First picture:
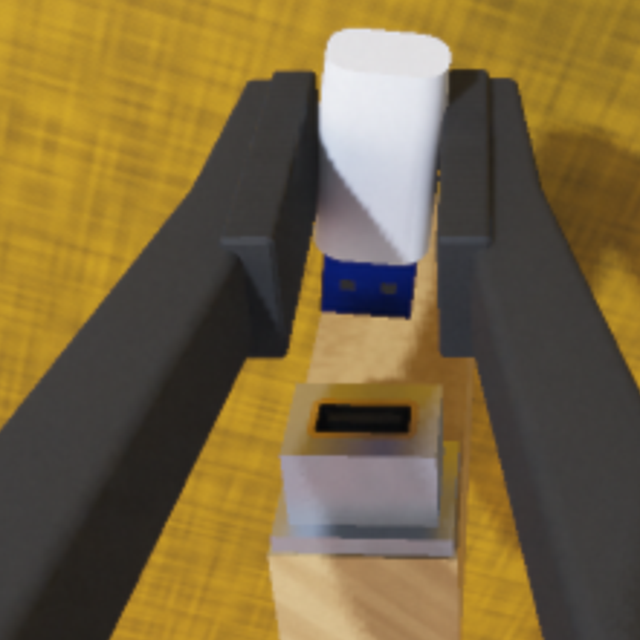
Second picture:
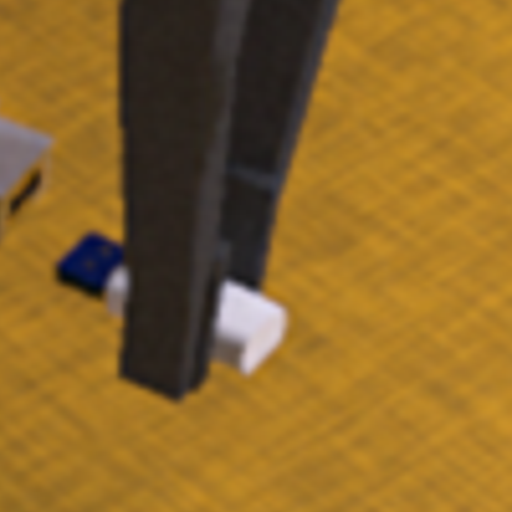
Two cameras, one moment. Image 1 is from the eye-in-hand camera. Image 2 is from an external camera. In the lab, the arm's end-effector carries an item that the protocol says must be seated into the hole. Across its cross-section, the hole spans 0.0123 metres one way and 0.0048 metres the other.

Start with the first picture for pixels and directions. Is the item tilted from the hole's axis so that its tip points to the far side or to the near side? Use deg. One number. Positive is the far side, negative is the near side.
5.9
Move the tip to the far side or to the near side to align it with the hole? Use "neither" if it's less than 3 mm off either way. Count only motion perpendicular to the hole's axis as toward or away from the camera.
near side
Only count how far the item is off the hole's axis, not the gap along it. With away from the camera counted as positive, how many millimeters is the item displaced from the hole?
9.7 mm
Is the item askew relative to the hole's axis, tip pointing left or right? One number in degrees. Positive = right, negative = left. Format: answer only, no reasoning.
-6.2
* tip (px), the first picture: (366, 304)
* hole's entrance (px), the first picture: (363, 418)
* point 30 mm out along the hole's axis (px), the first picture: (349, 236)
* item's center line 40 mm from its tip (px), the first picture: (388, 59)
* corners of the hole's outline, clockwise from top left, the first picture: (319, 404), (412, 405), (409, 434), (313, 432)
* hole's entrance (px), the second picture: (25, 193)
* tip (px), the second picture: (71, 255)
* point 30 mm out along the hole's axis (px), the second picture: (173, 254)
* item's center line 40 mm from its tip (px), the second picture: (259, 338)
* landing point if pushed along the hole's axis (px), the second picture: (20, 234)
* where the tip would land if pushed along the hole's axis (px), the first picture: (371, 363)
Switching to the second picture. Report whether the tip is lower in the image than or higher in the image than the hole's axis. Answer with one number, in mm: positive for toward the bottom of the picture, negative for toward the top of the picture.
7.1
